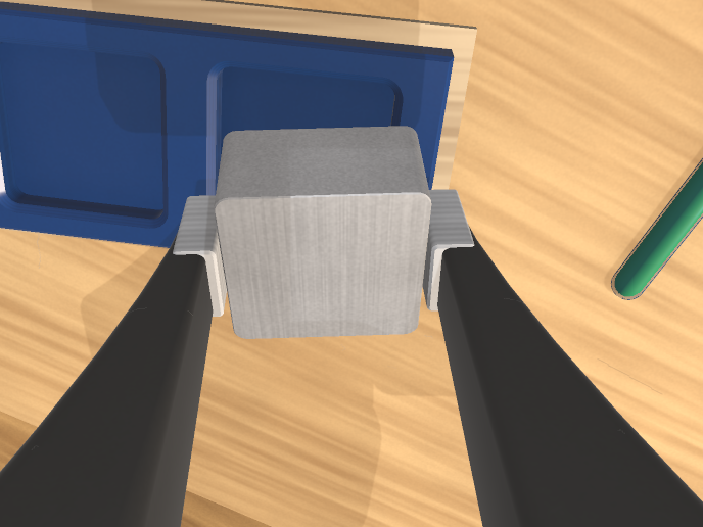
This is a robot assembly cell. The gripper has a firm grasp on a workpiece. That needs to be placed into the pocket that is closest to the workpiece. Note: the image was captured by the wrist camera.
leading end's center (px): (322, 203)
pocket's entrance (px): (299, 162)
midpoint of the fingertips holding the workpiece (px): (323, 223)
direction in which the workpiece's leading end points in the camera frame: [-0.03, -0.68, 0.73]
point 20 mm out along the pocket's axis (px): (287, 197)
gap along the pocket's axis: 12 mm
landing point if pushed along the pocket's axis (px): (326, 182)

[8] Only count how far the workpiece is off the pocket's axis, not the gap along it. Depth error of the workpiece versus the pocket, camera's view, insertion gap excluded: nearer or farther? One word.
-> farther

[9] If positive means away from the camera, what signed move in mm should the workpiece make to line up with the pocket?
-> -3 mm

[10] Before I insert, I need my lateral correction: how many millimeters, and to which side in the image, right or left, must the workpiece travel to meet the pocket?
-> 7 mm, left

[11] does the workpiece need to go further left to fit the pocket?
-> yes

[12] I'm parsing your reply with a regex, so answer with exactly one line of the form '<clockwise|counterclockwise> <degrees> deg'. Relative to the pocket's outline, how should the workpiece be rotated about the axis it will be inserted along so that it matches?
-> clockwise 5 deg

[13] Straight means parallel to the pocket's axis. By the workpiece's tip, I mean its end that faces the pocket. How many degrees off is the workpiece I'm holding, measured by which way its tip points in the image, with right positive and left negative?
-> -10°

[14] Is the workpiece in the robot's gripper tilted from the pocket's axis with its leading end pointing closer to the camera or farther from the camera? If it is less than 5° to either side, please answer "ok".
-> closer

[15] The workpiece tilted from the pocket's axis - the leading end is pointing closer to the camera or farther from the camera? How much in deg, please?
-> closer, 14°
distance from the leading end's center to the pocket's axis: 8 mm
